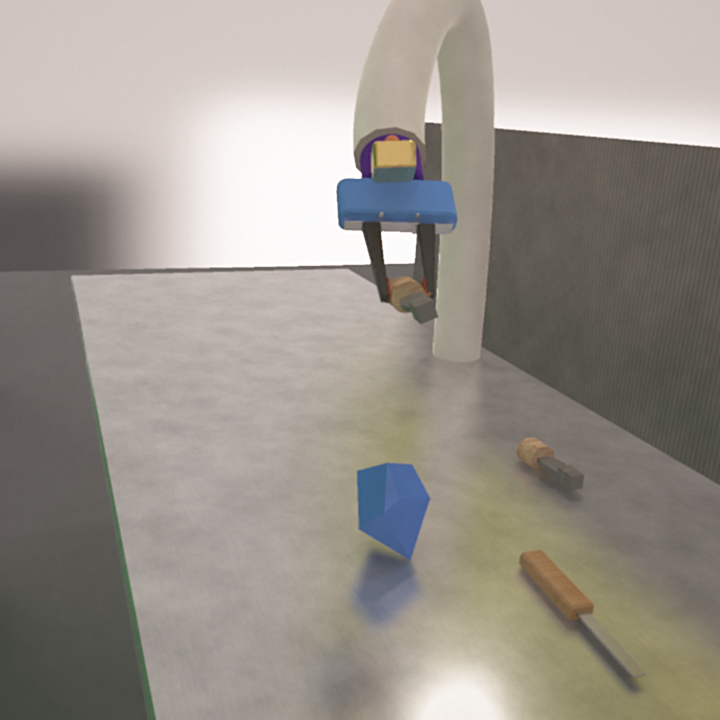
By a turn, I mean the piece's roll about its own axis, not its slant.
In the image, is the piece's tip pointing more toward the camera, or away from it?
Toward
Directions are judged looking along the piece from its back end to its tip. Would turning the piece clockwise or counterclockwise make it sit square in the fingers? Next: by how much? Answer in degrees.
Counterclockwise, 22°
